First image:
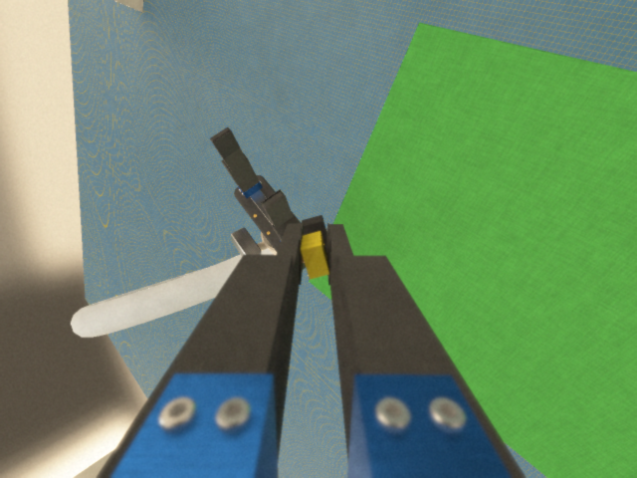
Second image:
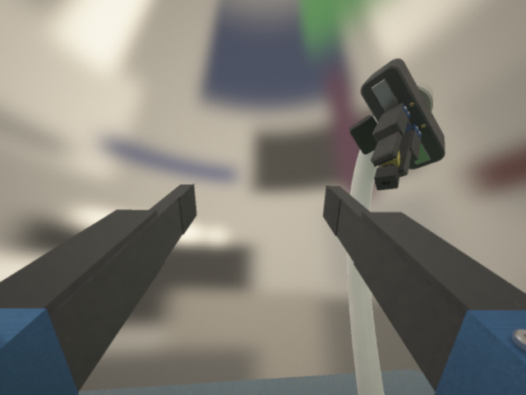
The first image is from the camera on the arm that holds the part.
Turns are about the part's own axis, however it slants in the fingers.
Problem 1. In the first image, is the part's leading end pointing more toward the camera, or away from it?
away
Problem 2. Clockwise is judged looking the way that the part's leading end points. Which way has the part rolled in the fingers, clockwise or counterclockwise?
counterclockwise
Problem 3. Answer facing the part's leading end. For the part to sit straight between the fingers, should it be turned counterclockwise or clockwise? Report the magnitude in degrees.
16° counterclockwise
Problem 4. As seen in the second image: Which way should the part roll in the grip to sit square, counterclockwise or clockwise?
counterclockwise
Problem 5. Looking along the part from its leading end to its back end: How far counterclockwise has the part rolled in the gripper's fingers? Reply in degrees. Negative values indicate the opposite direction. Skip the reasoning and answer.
-16
